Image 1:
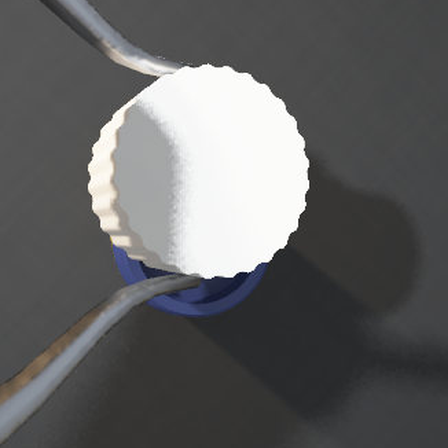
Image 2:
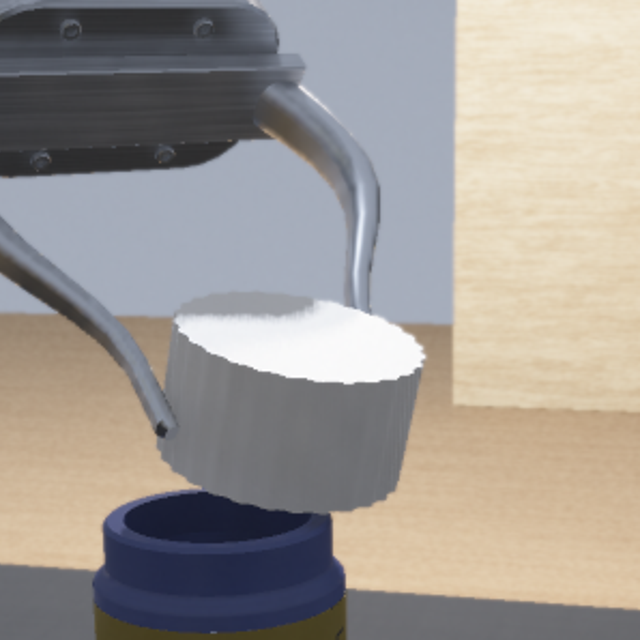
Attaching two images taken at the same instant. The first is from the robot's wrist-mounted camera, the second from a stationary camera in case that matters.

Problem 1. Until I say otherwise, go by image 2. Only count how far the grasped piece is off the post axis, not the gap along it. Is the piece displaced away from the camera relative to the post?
Yes

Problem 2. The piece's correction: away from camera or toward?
Toward the camera.

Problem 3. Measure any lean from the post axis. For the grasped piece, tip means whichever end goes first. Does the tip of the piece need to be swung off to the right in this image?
Yes.

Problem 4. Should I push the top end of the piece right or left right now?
Left

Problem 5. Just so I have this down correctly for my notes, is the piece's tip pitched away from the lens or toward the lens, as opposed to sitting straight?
Away

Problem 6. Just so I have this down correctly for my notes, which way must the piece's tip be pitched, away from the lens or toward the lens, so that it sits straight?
Toward

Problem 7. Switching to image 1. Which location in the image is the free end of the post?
[198, 241]

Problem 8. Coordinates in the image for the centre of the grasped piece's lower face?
[176, 180]

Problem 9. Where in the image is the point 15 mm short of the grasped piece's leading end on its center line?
[196, 175]

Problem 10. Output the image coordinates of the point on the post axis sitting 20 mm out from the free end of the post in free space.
[211, 248]

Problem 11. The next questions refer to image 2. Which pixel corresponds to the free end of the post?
[217, 515]

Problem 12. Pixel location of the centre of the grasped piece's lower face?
[278, 458]

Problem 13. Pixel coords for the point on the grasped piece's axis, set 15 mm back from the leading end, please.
[289, 394]

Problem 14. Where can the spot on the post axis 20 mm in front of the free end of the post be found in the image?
[214, 421]

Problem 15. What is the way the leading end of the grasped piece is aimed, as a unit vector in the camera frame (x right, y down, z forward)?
[-0.16, 0.89, 0.43]

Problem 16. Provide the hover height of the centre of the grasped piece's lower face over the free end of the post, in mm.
7.9

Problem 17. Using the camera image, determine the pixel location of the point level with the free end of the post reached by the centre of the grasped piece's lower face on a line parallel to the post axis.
[278, 494]

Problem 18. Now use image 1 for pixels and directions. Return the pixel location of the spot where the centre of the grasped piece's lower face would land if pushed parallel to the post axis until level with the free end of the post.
[173, 180]

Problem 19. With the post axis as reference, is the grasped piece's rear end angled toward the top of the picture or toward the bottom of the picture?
Up

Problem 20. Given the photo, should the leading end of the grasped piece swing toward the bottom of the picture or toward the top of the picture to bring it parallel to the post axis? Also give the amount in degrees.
5° up
